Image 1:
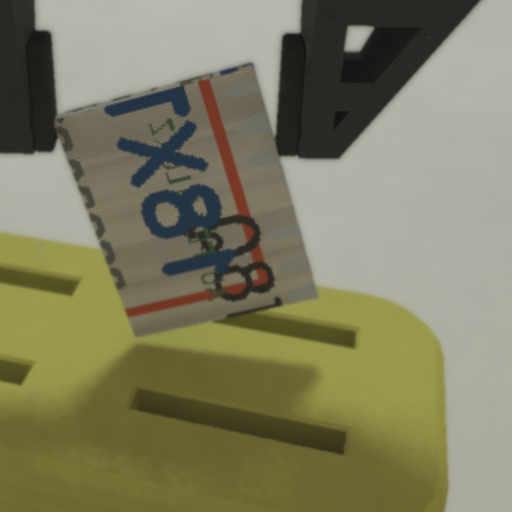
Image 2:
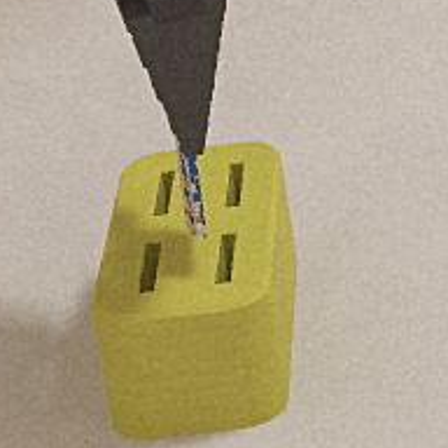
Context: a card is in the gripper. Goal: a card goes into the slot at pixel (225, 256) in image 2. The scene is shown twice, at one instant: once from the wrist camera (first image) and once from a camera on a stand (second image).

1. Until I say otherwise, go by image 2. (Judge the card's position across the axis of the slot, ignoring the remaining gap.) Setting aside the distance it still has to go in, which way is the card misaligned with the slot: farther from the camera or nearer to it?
Farther
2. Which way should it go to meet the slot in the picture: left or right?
Right
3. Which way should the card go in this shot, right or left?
It should go right.
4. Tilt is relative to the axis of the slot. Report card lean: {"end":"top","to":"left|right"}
{"end":"top","to":"right"}
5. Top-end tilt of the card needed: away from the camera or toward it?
The top end needs tilting 17° toward the camera.
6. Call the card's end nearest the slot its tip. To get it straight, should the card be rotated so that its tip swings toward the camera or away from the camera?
Away from the camera
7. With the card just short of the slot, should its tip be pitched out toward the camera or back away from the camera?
Back away from the camera
